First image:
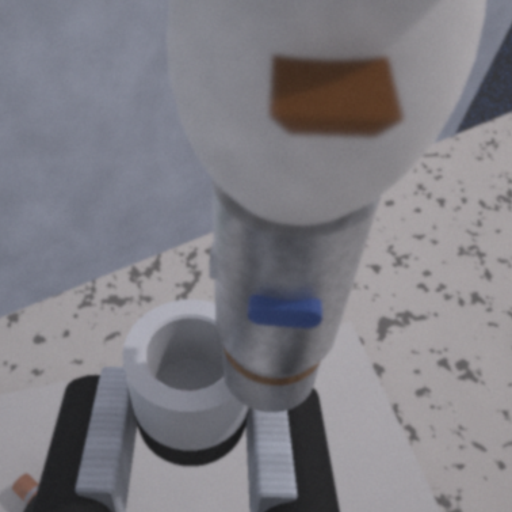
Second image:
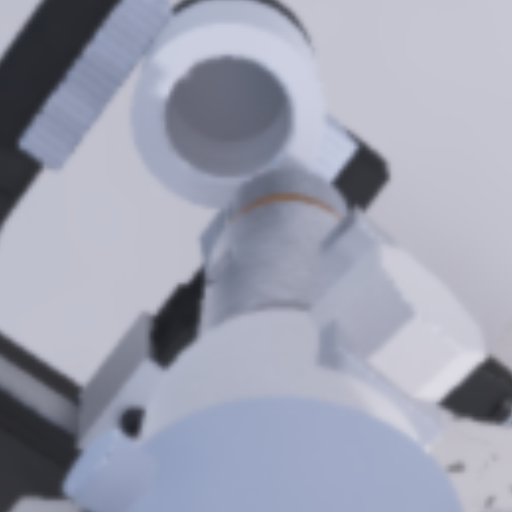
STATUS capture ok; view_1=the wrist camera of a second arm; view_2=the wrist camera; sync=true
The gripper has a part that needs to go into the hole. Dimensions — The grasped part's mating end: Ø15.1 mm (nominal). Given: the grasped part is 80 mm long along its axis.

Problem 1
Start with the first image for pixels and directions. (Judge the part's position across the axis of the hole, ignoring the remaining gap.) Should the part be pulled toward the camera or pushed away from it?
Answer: pushed
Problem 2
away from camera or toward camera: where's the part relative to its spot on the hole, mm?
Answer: toward camera, 5 mm
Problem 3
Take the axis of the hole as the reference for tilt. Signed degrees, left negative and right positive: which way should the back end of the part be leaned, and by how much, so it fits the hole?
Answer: +1.6°
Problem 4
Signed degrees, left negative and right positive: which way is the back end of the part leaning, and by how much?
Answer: -1.6°
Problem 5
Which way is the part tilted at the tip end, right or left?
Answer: Right
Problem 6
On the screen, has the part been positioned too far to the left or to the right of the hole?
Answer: It has been positioned too far to the right.
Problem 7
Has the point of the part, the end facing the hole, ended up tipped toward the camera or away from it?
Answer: Away from it
